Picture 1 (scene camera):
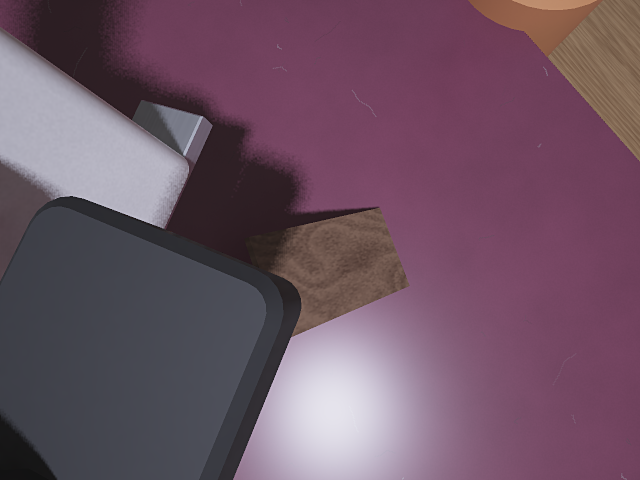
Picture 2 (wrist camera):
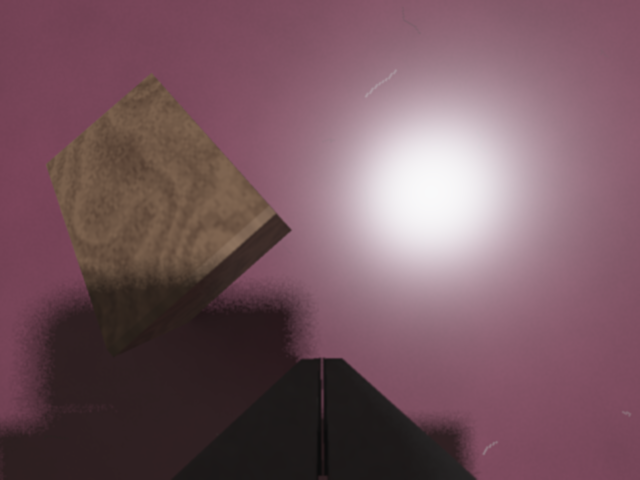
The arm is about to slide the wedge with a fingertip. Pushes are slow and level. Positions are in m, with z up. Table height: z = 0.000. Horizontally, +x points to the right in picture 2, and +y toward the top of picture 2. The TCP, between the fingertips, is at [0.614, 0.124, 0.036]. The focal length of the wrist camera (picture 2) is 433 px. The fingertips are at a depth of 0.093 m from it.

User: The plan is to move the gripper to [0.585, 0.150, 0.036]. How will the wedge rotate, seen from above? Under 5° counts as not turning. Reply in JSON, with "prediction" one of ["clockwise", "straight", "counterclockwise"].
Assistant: {"prediction": "straight"}
